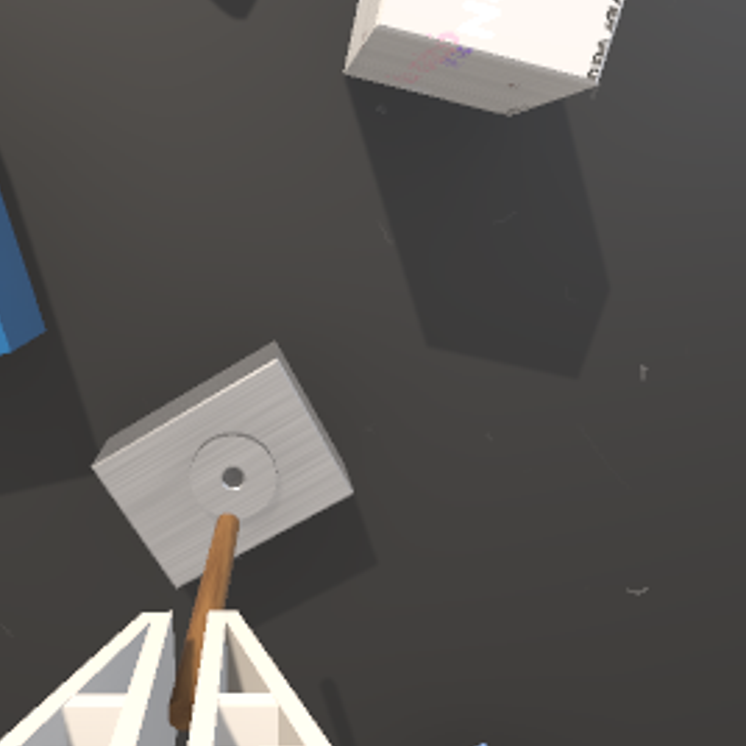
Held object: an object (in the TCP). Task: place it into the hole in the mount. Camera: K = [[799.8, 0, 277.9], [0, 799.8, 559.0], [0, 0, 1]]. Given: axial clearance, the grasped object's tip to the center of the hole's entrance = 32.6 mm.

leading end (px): [228, 524]
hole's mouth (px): [233, 478]
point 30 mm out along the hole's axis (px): [229, 527]
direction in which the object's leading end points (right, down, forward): [0.02, -0.41, 0.91]
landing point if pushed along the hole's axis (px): [232, 471]
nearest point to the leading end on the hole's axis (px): [228, 532]
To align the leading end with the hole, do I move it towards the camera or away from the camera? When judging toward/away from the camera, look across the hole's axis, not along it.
away
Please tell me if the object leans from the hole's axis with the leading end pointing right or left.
right
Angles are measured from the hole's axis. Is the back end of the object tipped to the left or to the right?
left
